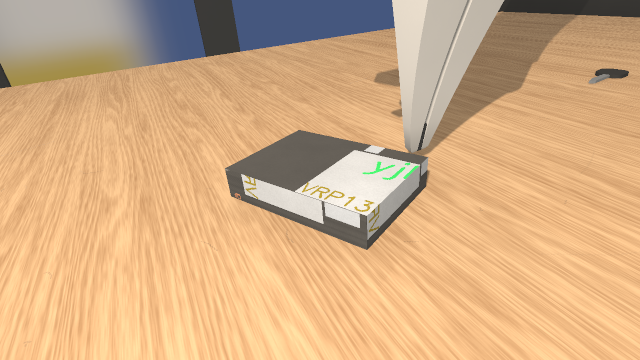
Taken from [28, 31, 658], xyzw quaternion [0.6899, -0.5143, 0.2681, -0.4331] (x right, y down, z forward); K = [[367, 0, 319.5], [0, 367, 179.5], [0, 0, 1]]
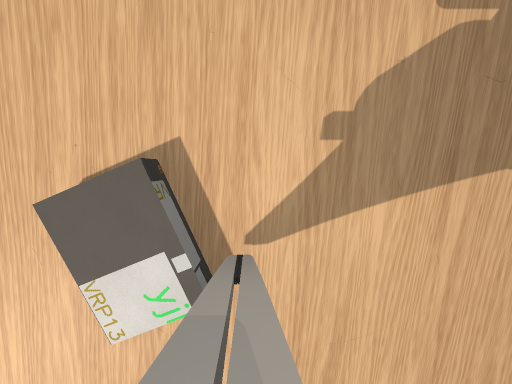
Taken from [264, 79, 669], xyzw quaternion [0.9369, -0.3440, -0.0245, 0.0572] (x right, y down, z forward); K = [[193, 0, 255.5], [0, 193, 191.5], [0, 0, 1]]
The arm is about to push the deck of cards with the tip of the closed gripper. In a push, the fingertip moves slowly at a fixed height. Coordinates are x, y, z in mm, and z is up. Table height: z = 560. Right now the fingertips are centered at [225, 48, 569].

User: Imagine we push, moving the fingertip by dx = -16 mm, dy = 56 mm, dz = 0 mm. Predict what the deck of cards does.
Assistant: It slides, and turns counterclockwise by about 20° (seen from above).

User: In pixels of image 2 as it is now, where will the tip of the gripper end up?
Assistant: [148, 199]

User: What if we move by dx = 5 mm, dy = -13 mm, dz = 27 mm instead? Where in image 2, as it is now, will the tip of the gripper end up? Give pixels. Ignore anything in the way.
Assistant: [264, 302]
